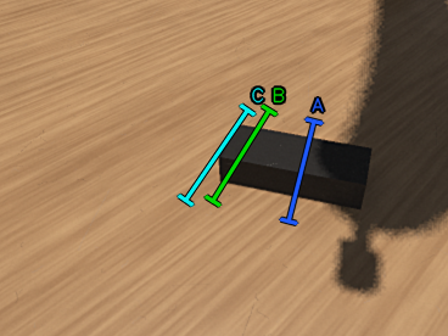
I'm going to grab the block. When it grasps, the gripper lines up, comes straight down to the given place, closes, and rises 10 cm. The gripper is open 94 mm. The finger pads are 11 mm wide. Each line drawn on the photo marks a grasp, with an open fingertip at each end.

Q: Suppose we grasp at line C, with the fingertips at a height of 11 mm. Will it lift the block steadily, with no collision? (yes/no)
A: no
